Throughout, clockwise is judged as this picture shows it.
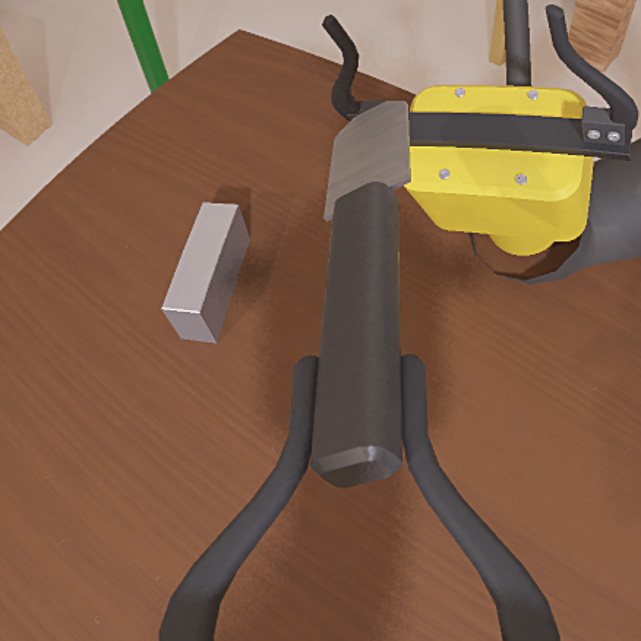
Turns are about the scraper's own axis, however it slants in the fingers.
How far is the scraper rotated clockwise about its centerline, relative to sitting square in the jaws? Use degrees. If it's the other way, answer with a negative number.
-30.0
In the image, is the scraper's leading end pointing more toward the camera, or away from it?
Away
